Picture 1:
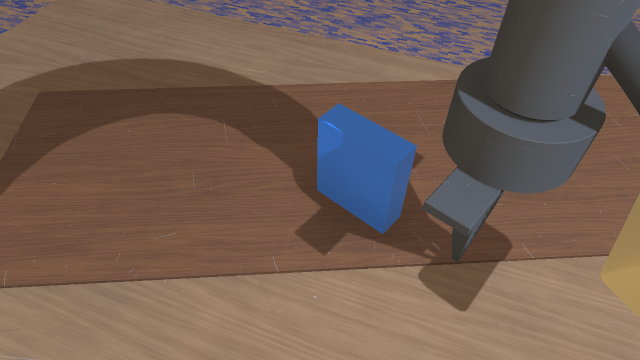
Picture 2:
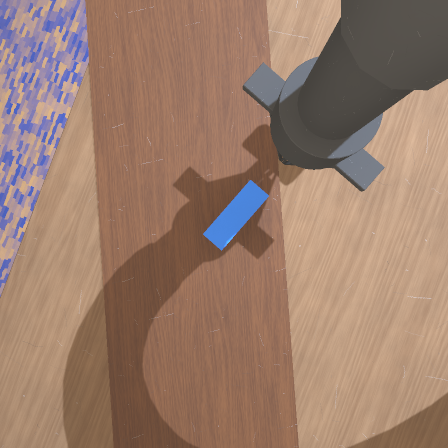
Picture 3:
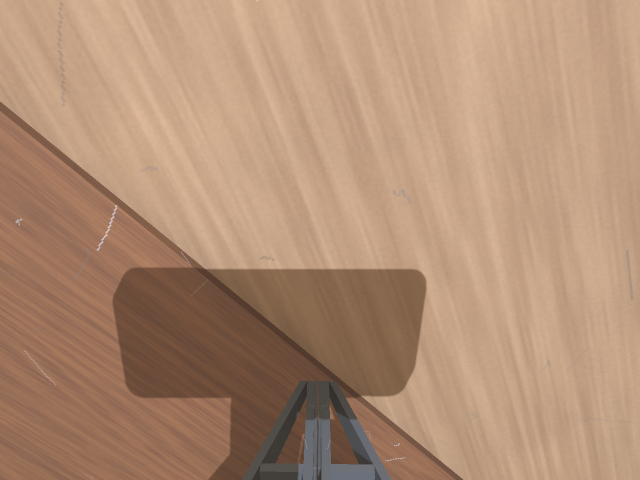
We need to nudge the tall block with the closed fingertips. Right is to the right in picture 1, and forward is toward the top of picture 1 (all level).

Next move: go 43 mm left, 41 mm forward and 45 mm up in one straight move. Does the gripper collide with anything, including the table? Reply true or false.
true
